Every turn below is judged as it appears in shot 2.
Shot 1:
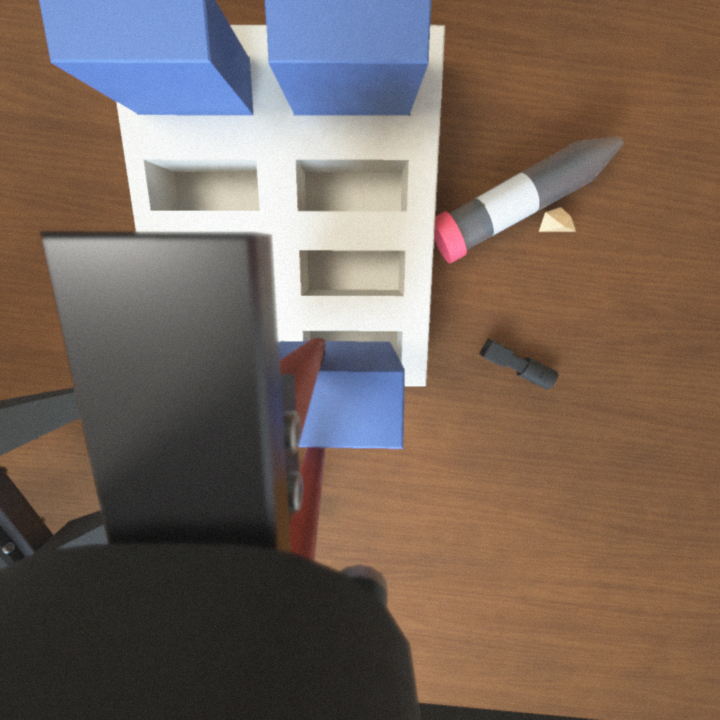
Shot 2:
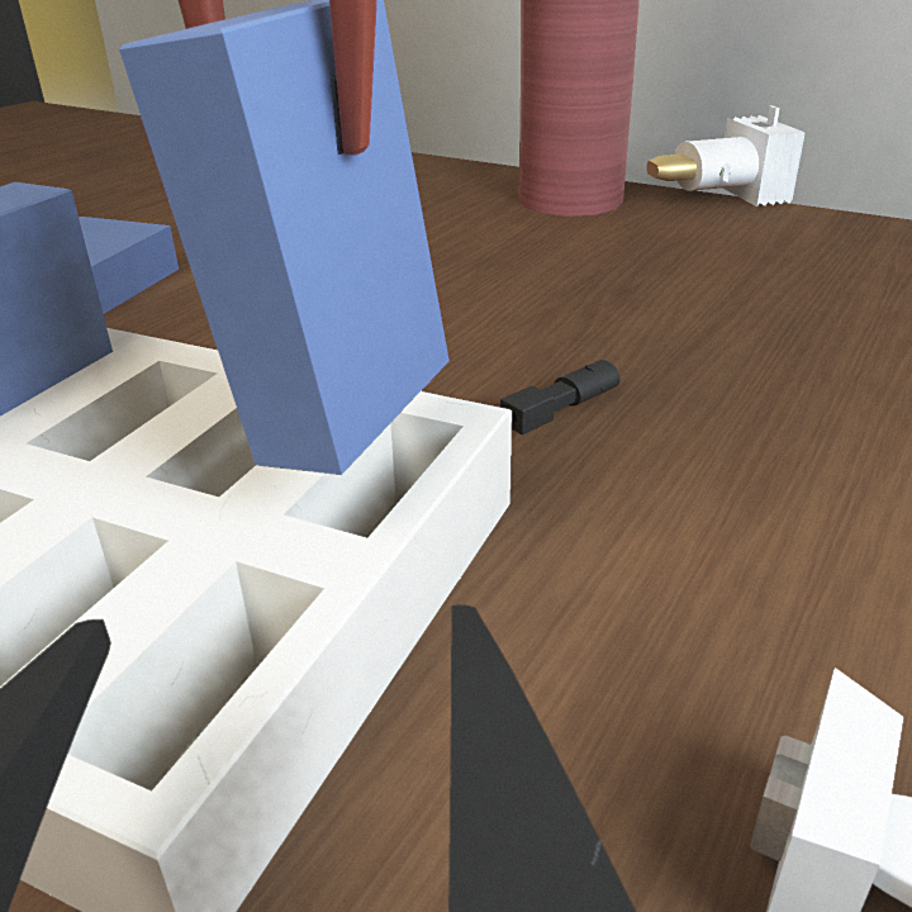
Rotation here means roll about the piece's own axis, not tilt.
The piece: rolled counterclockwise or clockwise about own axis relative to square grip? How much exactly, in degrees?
0°
